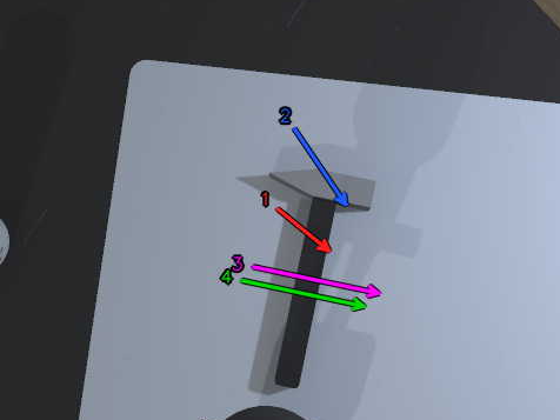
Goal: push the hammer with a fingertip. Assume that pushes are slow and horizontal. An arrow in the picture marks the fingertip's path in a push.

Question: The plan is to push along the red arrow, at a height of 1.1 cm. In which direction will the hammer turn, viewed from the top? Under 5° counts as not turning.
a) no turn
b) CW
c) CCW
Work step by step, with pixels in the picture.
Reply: The push goes from (278, 209) to (328, 250).
In the picture, it goes mostly right.
The center of mass is at (328, 198).
The push's line passes below the center of mass.
Pushing right, below the center of mass, turns it counterclockwise.
Answer: c
